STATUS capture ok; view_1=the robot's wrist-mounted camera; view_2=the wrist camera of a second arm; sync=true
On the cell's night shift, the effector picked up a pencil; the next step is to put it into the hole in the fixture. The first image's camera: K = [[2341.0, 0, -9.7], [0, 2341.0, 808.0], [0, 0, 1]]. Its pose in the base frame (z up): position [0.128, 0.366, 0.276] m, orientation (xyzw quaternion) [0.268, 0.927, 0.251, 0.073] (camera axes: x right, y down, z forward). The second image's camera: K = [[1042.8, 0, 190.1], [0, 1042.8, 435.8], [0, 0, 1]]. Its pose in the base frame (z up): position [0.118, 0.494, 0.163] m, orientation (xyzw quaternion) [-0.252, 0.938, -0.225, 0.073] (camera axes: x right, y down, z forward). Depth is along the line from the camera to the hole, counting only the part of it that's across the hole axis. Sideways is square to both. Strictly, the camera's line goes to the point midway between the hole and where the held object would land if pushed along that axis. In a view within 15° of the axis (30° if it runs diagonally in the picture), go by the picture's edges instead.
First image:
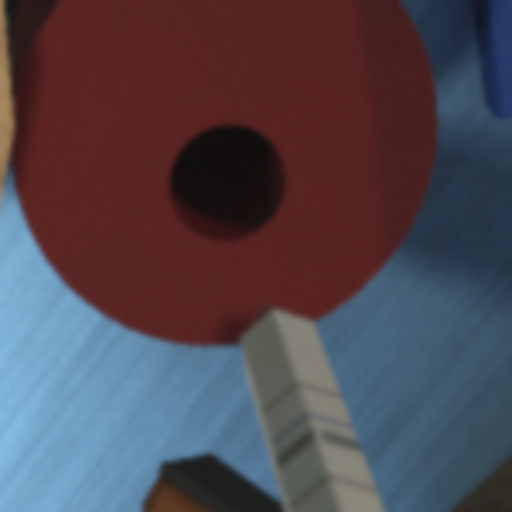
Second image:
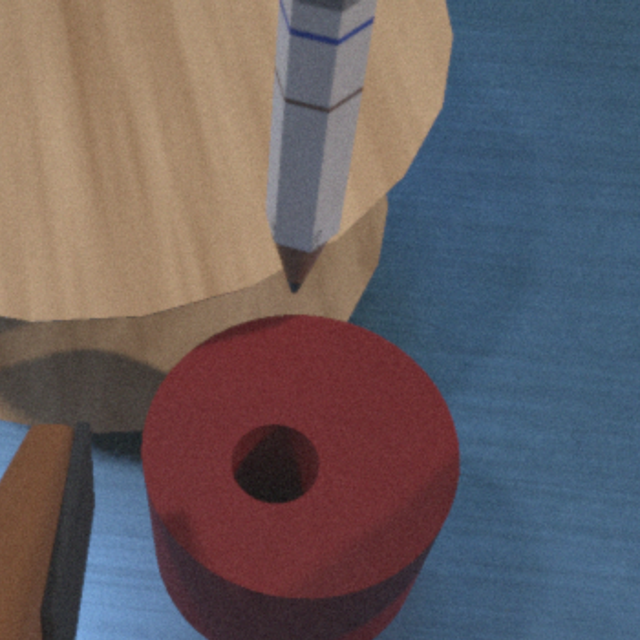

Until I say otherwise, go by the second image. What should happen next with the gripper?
It's lined up and straight, so guide it straight in.
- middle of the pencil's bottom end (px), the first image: (266, 307)
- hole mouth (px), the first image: (227, 183)
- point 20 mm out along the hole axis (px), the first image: (245, 240)
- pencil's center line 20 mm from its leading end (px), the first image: (291, 386)
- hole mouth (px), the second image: (275, 463)
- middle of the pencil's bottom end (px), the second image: (294, 291)
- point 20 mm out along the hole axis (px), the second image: (283, 391)
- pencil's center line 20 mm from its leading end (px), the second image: (309, 156)
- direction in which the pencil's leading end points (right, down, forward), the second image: [0.02, 0.46, 0.89]
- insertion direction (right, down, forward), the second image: [0.02, 0.46, 0.89]
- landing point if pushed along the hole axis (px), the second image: (275, 462)
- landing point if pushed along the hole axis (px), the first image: (226, 182)
